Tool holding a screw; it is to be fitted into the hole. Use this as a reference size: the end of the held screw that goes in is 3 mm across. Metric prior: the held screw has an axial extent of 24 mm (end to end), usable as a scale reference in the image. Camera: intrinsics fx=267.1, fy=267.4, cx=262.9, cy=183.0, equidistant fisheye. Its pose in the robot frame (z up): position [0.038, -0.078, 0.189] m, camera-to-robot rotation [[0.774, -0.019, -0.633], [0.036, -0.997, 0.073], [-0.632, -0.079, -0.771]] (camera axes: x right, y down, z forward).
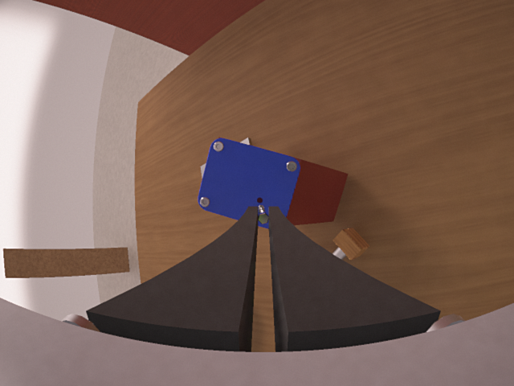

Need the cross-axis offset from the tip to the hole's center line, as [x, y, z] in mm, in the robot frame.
[-1.7, 0.9, 1.4]
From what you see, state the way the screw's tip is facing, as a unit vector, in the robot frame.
[-0.66, 0.19, -0.72]
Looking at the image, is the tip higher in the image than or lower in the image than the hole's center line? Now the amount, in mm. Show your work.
Tip at x=261, y=207, hole at x=259, y=200
Gap along the axis ≈ 16.9 mm
Pushed straight in, it lands at x=263, y=202
Its miss has a component of 1.7 px toward the bottom of the picture
Scale that way ≈ 1.65 px/mm
Offset = 1.7 / 1.65 = 1.0 mm
So: Lower, 1.0 mm
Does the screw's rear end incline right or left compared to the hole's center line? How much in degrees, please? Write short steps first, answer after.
Tip at x=261, y=207
20 mm back along its center line: x=263, y=216
If it were straight, that would be at x=258, y=215
The difference has a component of 5.0 px right
At about 2.16 px/mm, that's 5.0 / 2.16 = 2.3 mm
Its rear end leans asin(2.3 / 20) = 7° that way, so its tip points left
So: Right, 7 degrees
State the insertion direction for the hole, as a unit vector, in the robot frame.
[-0.57, 0.18, -0.80]
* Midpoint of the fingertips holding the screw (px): x=263, y=216
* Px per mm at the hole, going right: 1.7
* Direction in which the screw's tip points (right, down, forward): [-0.05, -0.12, 0.99]
